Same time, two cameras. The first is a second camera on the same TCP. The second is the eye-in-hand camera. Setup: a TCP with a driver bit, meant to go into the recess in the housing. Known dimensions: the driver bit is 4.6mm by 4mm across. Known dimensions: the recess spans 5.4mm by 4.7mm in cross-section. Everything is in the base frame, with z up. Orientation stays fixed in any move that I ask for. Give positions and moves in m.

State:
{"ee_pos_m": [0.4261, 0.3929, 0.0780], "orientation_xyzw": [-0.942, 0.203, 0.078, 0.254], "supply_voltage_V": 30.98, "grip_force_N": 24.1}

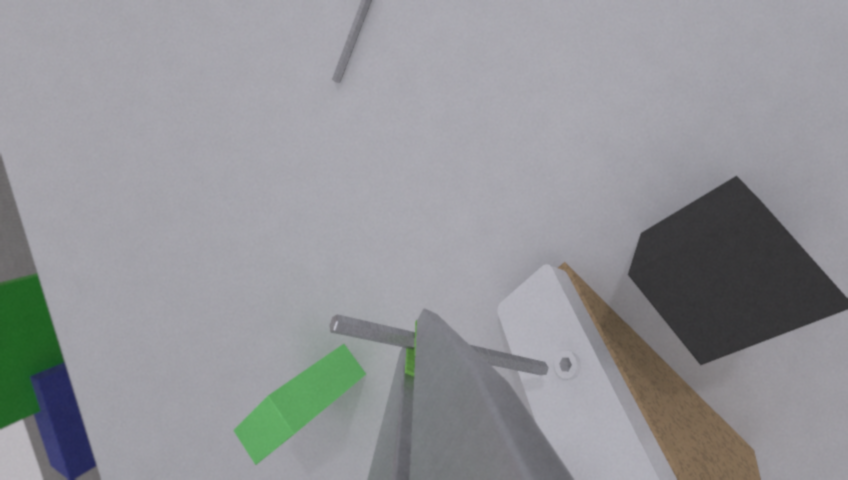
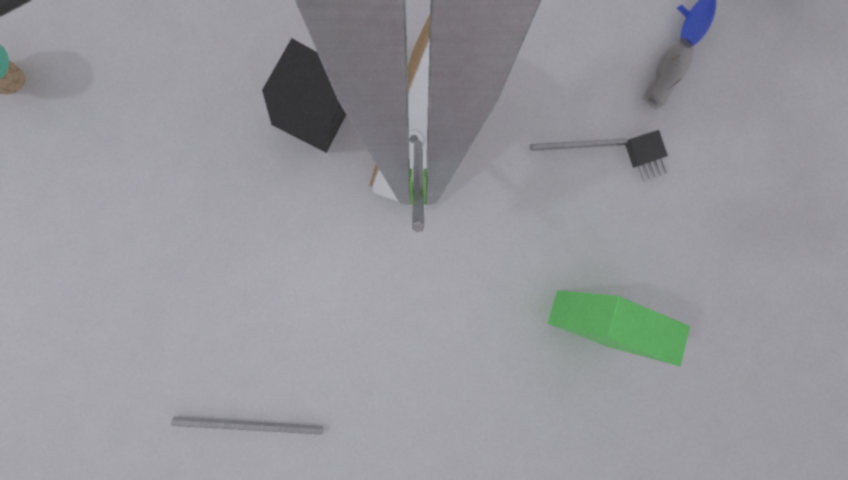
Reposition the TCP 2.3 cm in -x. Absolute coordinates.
[0.4031, 0.3929, 0.0780]

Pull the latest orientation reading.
[-0.942, 0.203, 0.078, 0.254]
